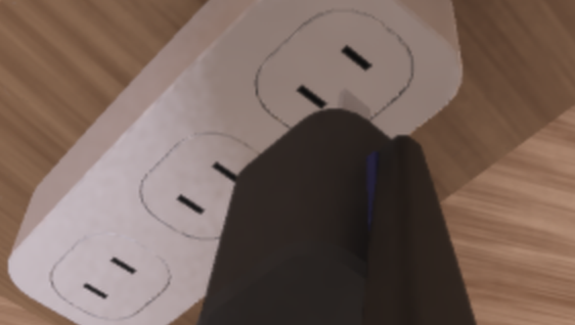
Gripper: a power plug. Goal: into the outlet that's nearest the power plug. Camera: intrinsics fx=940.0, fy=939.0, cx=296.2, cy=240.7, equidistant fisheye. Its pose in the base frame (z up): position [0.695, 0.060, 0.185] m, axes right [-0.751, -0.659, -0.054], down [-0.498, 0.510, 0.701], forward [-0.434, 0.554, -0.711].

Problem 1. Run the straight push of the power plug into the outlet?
Not yet. Tilt the power plug's back end 4.3° right, pivoting on its leading end. Then slide it straight in.
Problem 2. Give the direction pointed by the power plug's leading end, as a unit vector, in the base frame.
[-0.05, -0.06, -1.00]
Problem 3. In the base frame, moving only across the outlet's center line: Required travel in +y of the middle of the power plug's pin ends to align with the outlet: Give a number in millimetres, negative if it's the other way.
0
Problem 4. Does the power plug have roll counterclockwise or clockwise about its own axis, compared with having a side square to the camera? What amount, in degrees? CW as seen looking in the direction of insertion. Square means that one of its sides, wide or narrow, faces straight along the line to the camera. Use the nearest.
Clockwise, 35.2°
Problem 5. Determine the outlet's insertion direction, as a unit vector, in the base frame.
[0.00, 0.00, -1.00]
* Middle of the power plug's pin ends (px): (331, 118)
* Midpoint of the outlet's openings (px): (333, 77)
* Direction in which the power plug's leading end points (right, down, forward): [0.13, -0.71, 0.70]
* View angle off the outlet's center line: 34.6°
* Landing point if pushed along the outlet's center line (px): (333, 77)
